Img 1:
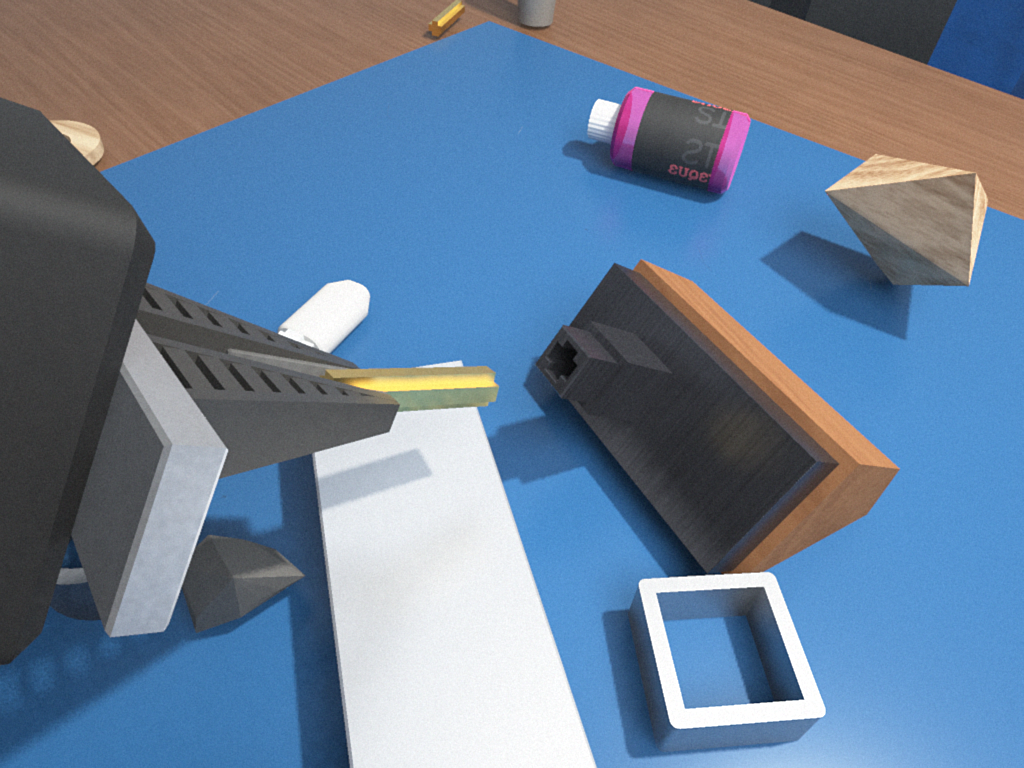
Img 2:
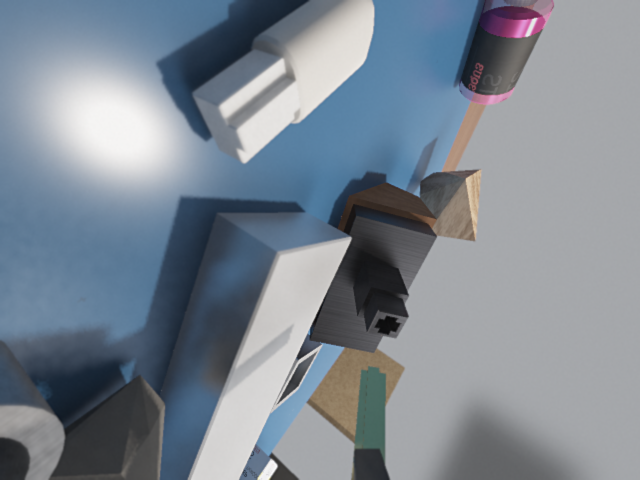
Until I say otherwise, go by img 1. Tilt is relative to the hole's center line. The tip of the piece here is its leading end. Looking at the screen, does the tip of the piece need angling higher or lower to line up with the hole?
Lower
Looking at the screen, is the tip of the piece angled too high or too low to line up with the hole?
Too high
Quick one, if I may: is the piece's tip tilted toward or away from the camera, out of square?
Toward
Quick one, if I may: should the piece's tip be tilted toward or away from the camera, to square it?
Away
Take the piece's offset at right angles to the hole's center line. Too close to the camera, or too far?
Too far.
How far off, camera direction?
1.3 mm too far from the camera.
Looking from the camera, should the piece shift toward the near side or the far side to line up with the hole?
Near side
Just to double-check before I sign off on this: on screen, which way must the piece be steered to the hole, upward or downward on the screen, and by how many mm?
Upward, 8.5 mm
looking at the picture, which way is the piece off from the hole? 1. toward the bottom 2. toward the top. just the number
1
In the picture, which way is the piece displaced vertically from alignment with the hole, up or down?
Down
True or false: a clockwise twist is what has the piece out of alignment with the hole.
False
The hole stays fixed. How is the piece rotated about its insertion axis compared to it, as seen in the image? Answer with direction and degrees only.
counterclockwise 16 degrees
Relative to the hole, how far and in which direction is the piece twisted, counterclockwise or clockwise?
It's twisted 16° counterclockwise.
